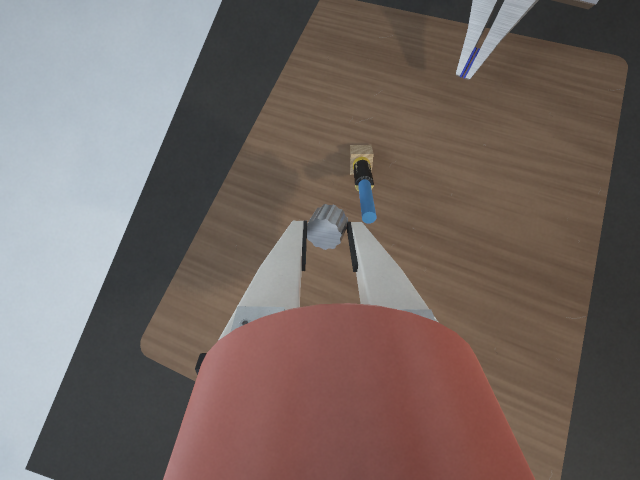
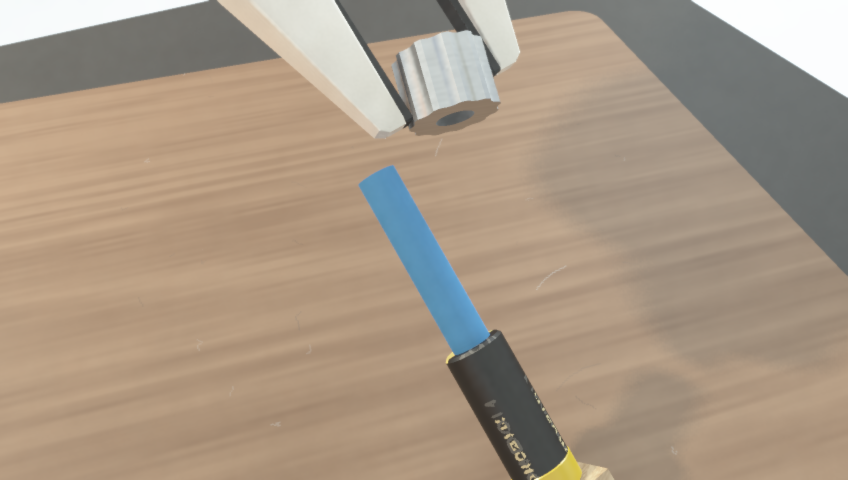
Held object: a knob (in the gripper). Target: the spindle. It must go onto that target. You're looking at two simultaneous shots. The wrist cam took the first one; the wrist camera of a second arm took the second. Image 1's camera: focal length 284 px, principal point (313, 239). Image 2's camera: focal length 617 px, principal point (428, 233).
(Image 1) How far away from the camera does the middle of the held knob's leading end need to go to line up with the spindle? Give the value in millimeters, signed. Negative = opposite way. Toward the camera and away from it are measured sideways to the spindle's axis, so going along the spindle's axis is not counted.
2.9
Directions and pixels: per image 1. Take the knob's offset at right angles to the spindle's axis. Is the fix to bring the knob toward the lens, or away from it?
Away from the lens, 2.9 mm.
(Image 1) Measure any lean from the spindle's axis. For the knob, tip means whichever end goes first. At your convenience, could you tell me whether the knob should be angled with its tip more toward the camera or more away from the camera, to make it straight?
Toward
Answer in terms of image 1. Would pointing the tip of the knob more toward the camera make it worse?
No
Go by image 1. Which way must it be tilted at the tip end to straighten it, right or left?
left
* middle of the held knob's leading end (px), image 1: (330, 219)
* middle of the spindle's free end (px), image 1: (369, 217)
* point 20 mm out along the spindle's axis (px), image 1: (372, 239)
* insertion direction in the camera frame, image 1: [0.07, -0.63, 0.77]
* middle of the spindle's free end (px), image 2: (376, 175)
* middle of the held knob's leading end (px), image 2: (455, 118)
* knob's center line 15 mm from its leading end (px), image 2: (437, 55)
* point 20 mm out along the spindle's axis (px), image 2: (328, 92)
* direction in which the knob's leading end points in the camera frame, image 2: [0.26, 0.96, -0.11]
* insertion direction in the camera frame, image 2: [0.49, 0.87, -0.03]
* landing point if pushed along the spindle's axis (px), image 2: (463, 132)
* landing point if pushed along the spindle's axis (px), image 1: (330, 216)
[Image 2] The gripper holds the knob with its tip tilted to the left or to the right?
The tip is tilted to the left.
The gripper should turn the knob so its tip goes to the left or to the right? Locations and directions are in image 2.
So the tip goes to the right.
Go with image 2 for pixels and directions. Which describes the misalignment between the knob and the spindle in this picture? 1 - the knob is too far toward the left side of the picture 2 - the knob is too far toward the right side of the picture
2
